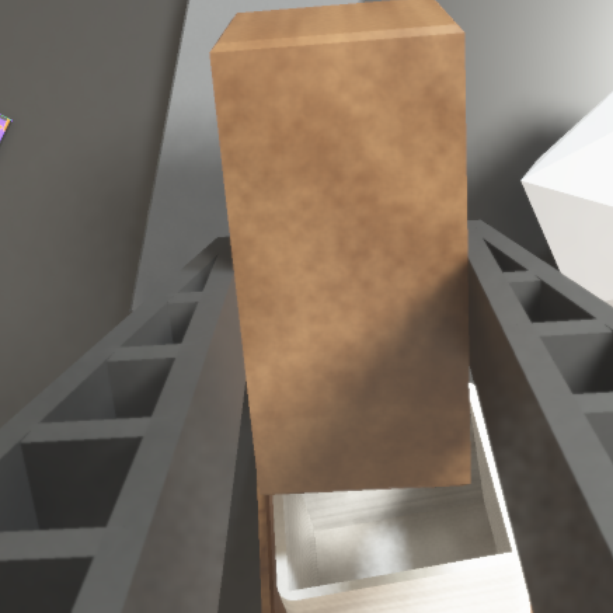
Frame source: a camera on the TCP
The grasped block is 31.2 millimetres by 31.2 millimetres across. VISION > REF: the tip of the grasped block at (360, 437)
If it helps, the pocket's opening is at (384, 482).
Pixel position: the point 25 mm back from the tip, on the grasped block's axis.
(352, 297)
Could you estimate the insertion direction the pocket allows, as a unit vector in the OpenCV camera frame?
[0.22, 0.76, 0.62]
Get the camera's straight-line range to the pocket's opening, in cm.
16.1 cm
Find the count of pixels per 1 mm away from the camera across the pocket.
4.9
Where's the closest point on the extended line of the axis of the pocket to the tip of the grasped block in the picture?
(378, 457)
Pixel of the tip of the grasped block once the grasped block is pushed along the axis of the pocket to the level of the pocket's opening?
(367, 462)
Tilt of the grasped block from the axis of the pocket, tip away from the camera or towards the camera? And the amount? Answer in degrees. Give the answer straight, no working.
16 degrees towards
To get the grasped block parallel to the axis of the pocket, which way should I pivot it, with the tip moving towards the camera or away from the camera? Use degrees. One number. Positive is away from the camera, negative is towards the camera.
16
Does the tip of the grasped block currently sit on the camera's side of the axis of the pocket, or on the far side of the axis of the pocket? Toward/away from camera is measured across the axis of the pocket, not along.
Far side
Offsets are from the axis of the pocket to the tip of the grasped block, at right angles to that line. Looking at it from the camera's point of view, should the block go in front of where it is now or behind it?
front
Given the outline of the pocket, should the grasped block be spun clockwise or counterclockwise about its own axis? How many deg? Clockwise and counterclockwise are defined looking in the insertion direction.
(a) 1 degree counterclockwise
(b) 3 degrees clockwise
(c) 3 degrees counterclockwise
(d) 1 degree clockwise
c
